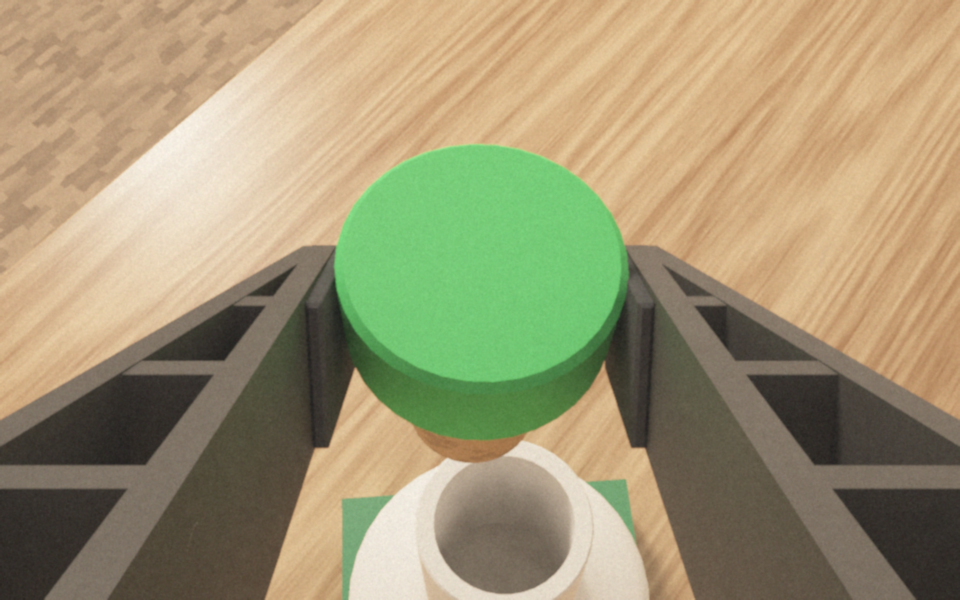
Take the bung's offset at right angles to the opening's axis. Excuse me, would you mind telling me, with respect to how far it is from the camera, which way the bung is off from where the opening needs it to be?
Too far from the camera
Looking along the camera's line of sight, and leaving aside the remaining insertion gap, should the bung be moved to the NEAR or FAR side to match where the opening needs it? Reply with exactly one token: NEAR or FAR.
NEAR
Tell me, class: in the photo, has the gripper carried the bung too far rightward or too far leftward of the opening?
It has carried it too far leftward.
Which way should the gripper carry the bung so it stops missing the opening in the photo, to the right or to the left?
It should carry it to the right.
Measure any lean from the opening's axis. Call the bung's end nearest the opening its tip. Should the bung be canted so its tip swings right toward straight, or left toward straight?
Right
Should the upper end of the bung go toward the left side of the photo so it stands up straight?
Yes
